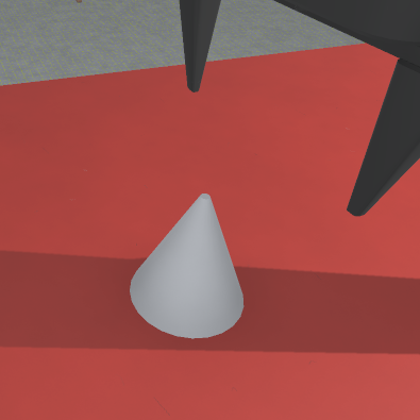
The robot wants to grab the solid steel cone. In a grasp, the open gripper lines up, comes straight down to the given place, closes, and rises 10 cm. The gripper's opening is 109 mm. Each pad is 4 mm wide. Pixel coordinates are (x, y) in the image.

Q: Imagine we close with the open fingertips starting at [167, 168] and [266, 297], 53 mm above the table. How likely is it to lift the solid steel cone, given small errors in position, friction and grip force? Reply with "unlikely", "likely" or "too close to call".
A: too close to call
